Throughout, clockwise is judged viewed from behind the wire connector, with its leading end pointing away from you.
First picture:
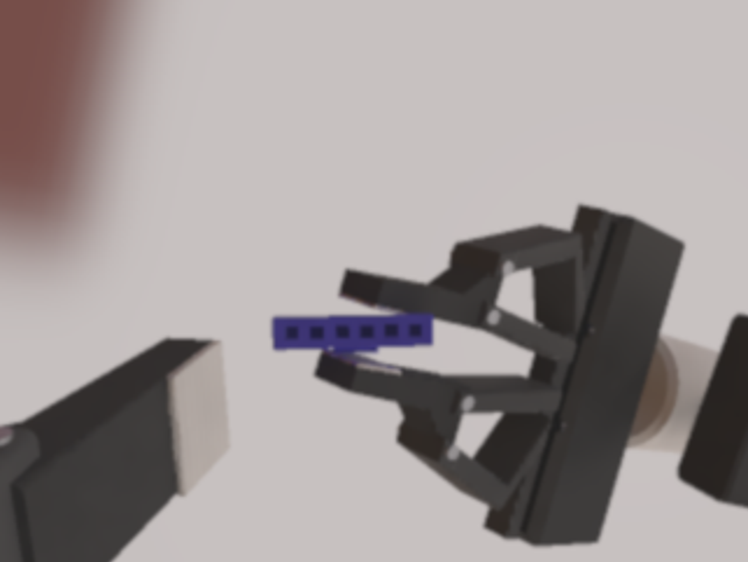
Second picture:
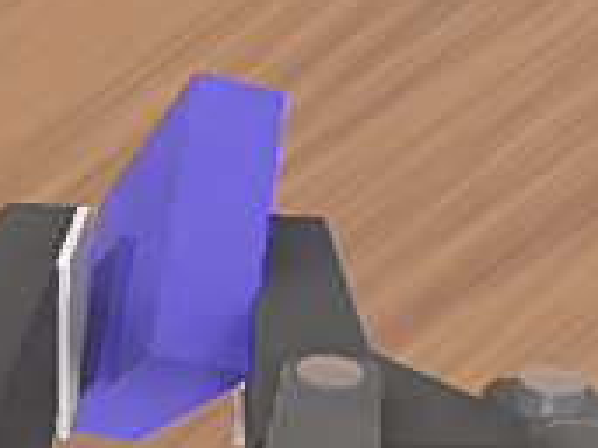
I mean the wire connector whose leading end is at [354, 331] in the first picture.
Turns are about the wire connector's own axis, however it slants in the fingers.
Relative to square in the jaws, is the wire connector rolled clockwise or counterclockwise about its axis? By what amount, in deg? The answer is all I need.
clockwise, 17°
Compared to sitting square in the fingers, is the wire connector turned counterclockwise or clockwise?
clockwise
